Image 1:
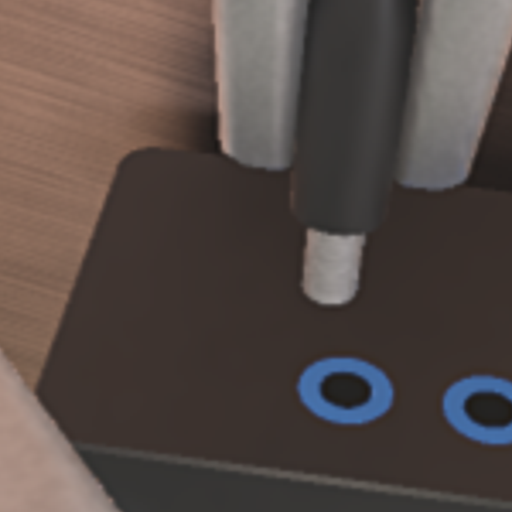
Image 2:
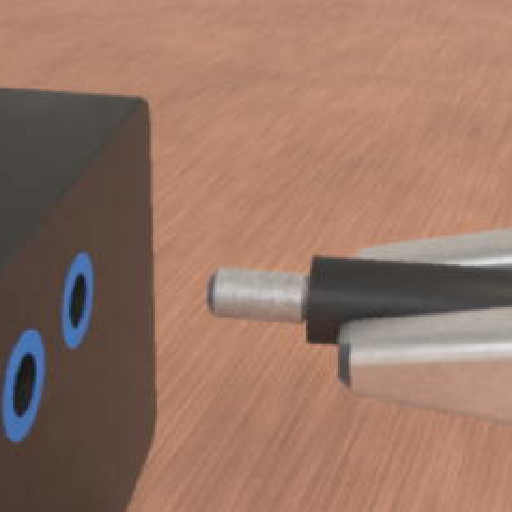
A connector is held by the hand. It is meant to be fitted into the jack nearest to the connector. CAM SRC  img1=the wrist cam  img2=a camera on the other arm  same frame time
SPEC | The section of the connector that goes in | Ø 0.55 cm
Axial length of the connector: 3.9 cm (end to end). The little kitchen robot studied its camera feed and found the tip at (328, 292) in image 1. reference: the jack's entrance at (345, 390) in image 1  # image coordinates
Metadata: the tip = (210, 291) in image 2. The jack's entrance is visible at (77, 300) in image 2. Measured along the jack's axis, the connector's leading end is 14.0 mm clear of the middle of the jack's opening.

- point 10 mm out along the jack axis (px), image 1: (355, 321)
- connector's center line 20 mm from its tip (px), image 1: (348, 126)
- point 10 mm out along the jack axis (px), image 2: (168, 308)
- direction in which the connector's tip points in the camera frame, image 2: [-0.99, -0.05, 0.12]
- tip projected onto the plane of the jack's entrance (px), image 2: (86, 281)
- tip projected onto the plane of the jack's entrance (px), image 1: (316, 390)
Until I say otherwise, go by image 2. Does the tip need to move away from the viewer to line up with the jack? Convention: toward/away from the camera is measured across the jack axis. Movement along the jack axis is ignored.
no
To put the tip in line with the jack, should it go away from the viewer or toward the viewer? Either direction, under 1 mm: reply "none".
toward
